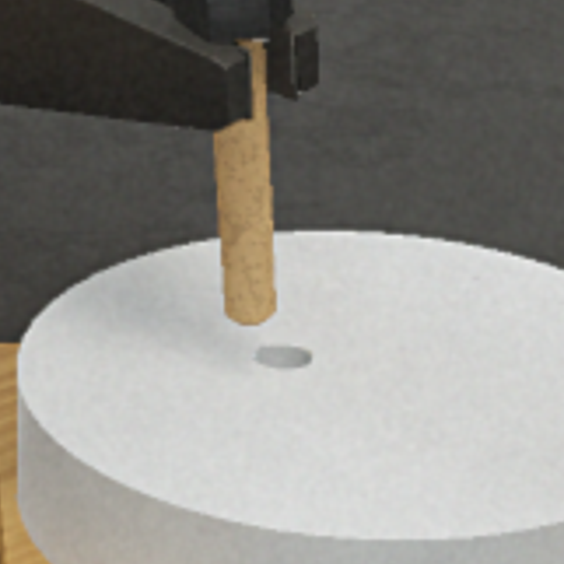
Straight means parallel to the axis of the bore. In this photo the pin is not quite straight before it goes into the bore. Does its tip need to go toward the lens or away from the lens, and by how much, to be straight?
Toward the lens, 5°
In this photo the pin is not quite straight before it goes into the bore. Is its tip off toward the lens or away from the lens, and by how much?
Away from the lens, 5°
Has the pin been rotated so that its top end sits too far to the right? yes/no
no
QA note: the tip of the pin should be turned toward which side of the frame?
Left
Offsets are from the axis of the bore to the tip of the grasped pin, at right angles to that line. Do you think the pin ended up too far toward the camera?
Yes
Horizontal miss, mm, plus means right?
-4.3 mm
